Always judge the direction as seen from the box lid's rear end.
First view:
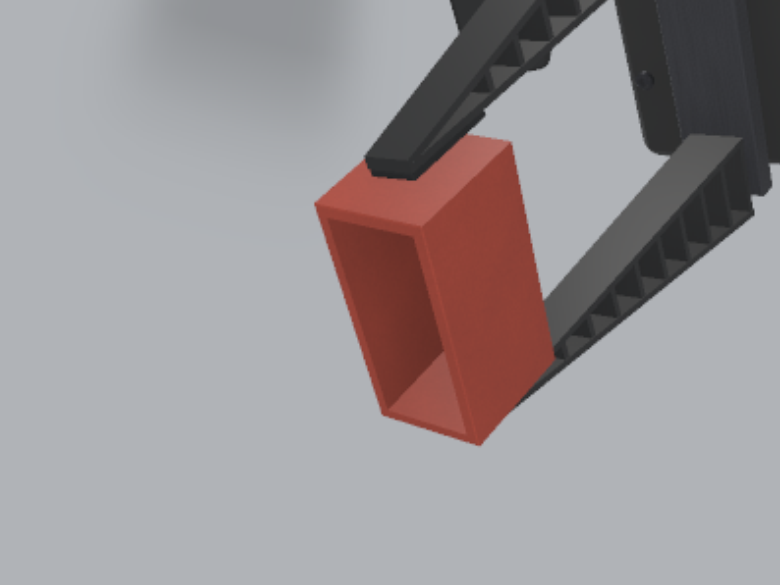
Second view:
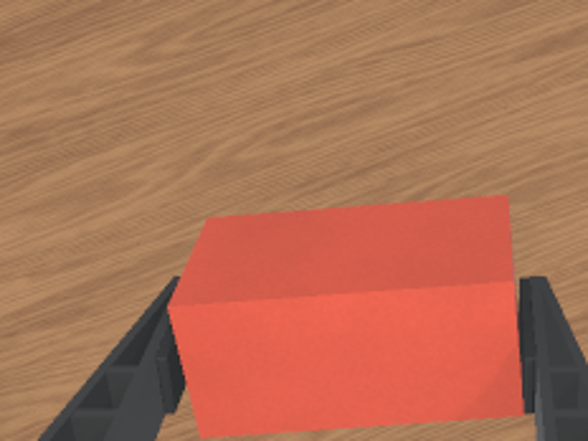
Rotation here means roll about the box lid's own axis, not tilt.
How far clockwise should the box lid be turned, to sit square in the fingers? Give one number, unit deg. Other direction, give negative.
4.9
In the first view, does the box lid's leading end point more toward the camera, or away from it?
Toward
